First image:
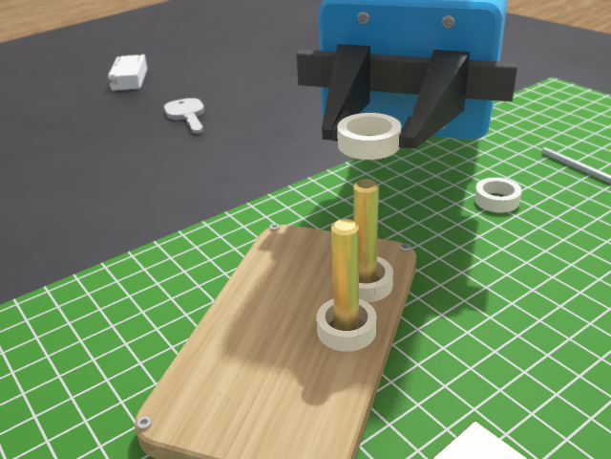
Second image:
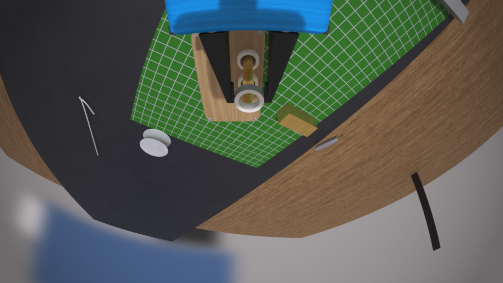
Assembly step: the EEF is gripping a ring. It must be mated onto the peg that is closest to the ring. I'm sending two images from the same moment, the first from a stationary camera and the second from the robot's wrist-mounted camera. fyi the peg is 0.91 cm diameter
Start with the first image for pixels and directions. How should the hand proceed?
It's lined up and straight, so push it straight on.
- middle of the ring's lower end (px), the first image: (369, 145)
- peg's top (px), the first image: (366, 183)
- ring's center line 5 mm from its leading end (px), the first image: (369, 132)
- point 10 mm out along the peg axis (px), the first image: (366, 158)
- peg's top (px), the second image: (248, 84)
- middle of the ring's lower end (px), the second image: (249, 95)
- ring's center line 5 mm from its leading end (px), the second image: (249, 99)
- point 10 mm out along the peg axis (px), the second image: (248, 91)
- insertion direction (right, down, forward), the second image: [-0.01, -0.78, 0.62]
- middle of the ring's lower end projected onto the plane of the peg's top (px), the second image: (249, 84)
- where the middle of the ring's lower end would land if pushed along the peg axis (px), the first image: (368, 183)

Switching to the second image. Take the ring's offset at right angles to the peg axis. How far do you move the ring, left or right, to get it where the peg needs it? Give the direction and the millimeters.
1 mm left

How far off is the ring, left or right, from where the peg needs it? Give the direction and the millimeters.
1 mm right
